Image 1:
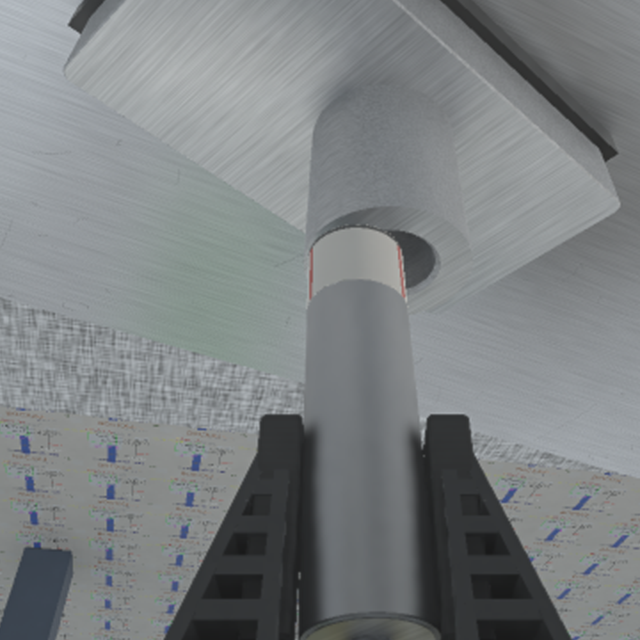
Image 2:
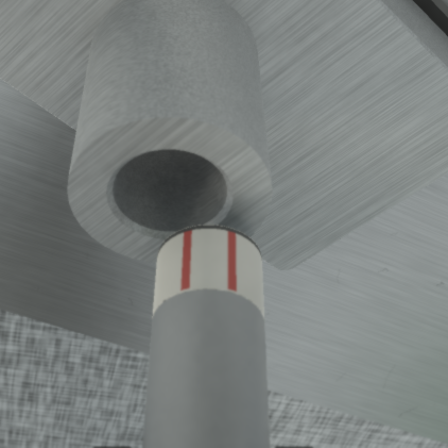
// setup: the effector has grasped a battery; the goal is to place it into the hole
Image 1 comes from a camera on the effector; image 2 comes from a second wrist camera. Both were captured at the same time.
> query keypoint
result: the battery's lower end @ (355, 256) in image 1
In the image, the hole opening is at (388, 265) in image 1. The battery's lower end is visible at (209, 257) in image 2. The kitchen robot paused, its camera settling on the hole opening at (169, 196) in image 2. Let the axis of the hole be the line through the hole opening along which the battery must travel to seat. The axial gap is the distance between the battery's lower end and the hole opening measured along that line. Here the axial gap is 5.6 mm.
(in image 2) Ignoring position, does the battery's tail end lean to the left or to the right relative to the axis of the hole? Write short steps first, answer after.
Tip at (209, 257)
30 mm back along its center line: (206, 417)
If it were straight, that would be at (212, 414)
The difference has a component of 5.9 px to the left
At about 6.78 px/mm, that's 5.9 / 6.78 = 0.9 mm
Its tail end leans asin(0.9 / 30) = 2° that way, so its tip points to the right
Answer: left

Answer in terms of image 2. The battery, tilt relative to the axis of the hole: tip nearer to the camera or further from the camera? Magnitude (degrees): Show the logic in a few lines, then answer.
Tip at (209, 257)
30 mm back along its center line: (206, 417)
If it were straight, that would be at (212, 414)
The difference has a component of 2.8 px further from the camera
At about 3.65 px/mm, that's 2.8 / 3.65 = 0.8 mm
Its tail end leans asin(0.8 / 30) = 2° that way, so its tip points nearer to the camera
Answer: nearer, 2 deg

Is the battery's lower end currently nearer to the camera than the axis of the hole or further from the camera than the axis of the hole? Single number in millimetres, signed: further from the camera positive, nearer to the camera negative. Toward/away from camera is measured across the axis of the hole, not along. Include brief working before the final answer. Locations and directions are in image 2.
Image 2: tip at (209, 257), hole at (169, 196)
Image 1: tip at (355, 256), hole at (388, 265)
Let g be the gap along the axis, d the offset away from image 2's camera, and s the offset to the right in image 2
s ≈ 6.9 mm
In image 2 it looks 10.5 mm out along the axis: 0.71 g + 0.71 d - 0.02 s = 10.5
In image 1 it looks -2.1 mm out along the axis: 0.77 g - 0.64 d - 0.04 s = -2.1
Solving: g = 5.5 mm, d = 9.5 mm
Answer: 9.5

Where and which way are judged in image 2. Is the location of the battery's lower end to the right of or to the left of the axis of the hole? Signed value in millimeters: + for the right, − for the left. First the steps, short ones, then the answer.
Tip at (209, 257), hole at (169, 196)
Gap along the axis ≈ 5.6 mm
Pushed straight in, it lands at (209, 234)
Its miss has a component of 39.2 px to the right
Scale that way ≈ 5.65 px/mm
Offset = 39.2 / 5.65 = 6.9 mm
Answer: 6.9
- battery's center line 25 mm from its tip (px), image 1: (359, 367)
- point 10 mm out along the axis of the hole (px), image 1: (389, 305)
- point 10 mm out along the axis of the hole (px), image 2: (168, 239)
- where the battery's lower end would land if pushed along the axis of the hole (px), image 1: (355, 234)

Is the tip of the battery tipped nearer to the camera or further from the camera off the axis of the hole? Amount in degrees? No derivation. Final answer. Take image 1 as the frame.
further, 1 deg

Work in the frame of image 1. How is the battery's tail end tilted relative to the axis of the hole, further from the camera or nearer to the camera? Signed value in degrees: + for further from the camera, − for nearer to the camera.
-1
